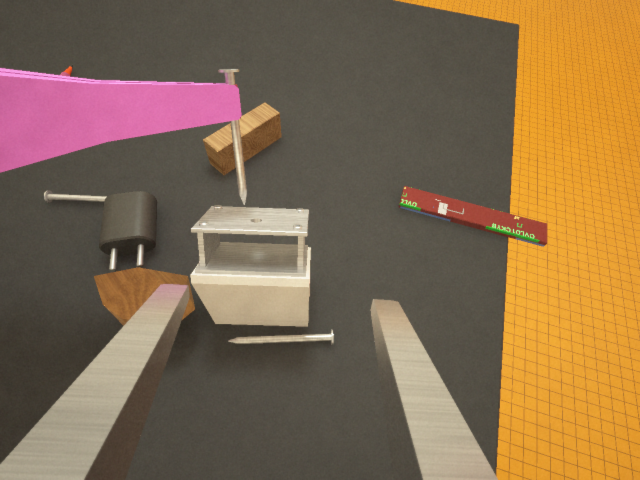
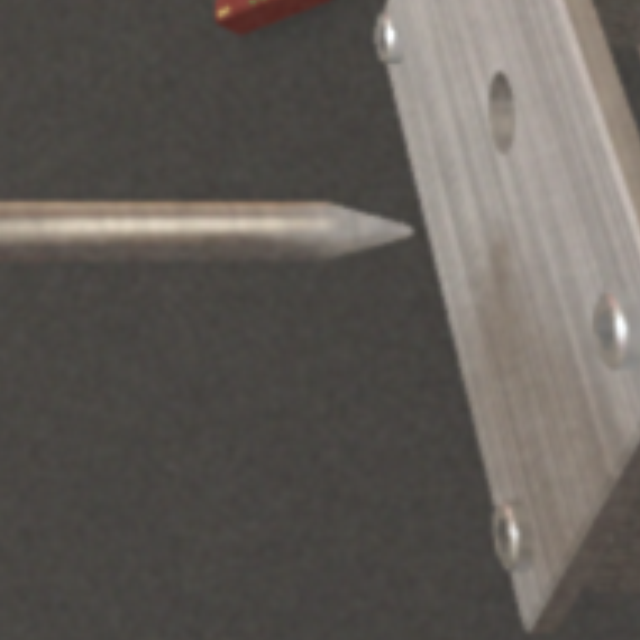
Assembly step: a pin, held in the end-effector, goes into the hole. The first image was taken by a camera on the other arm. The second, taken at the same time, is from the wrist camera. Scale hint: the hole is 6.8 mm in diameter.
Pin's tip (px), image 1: [244, 204]
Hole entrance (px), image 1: [256, 220]
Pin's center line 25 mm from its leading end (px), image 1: [239, 161]
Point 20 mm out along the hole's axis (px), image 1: [255, 186]
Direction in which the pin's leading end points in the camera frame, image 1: [0.02, 0.89, 0.45]
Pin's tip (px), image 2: [410, 231]
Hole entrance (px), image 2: [501, 113]
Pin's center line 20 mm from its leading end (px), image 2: [162, 231]
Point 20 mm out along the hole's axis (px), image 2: [248, 114]
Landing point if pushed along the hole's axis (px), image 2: [507, 231]
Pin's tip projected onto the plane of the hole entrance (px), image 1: [244, 216]

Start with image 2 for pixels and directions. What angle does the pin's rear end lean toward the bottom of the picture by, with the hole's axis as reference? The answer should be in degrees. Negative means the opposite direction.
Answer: 0

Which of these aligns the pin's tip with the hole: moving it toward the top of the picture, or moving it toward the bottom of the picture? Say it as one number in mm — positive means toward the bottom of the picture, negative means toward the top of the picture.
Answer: -9.4

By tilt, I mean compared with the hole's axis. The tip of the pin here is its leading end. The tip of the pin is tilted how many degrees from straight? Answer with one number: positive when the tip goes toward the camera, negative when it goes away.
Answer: -6°

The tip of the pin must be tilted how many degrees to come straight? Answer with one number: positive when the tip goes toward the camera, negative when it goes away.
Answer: +6°

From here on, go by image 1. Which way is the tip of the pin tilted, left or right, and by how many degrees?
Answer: Right, 4 degrees

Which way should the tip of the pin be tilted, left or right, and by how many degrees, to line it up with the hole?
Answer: Left, 4 degrees
